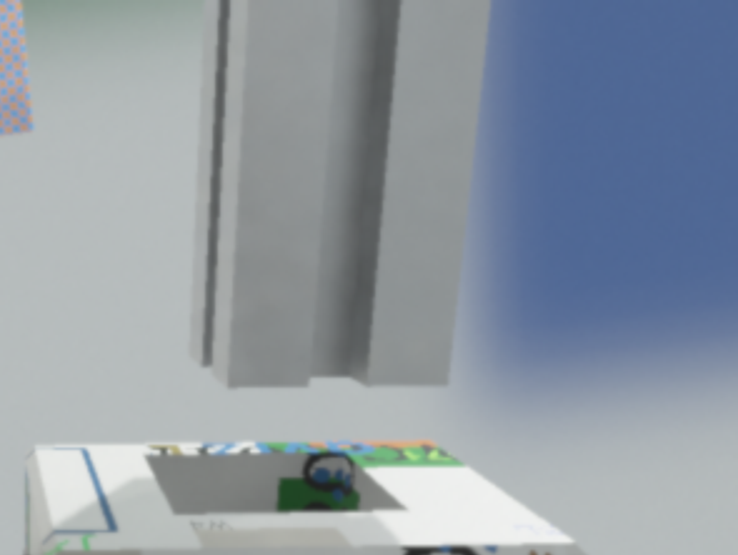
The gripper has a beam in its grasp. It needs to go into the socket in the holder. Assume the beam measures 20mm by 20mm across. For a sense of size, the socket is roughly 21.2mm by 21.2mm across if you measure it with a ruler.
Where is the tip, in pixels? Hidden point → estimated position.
(308, 370)
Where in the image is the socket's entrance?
(266, 480)
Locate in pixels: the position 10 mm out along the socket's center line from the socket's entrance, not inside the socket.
(273, 377)
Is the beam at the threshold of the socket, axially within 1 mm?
No
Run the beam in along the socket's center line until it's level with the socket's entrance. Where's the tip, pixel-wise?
(300, 468)
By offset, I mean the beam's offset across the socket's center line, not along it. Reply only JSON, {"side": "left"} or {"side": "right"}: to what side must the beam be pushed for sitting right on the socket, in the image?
{"side": "left"}
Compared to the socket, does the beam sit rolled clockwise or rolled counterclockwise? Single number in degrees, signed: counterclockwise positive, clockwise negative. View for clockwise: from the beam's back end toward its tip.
0
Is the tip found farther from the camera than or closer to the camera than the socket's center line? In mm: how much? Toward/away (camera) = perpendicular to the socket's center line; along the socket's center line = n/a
5 mm farther
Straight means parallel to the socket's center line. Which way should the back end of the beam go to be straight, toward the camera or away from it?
Toward the camera, by 2°.
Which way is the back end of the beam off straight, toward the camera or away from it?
Away from the camera, by 2°.
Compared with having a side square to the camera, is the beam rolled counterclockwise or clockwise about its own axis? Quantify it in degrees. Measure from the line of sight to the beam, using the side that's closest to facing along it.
15 degrees counterclockwise
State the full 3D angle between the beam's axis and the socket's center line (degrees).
2
